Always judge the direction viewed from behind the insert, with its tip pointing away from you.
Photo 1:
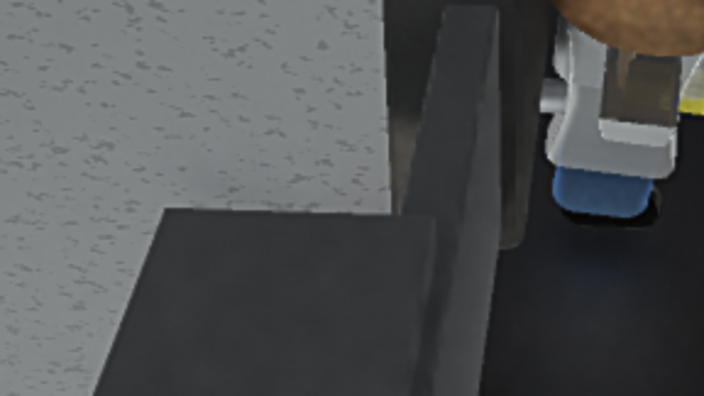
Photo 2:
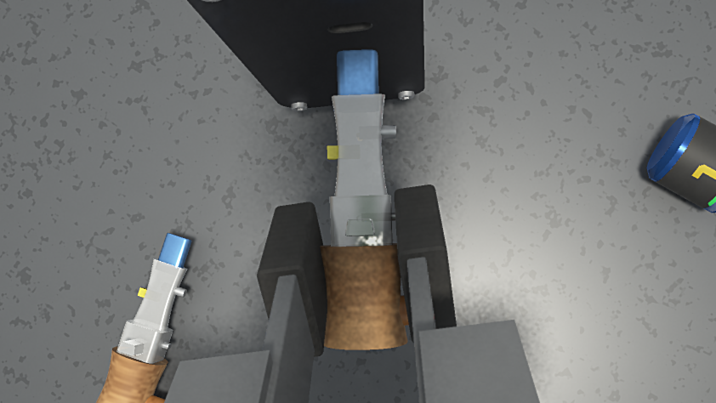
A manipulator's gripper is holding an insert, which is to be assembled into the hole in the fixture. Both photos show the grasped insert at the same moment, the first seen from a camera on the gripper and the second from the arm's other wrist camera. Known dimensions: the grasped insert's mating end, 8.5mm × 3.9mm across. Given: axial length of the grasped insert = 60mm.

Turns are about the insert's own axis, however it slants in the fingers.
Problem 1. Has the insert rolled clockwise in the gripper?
yes
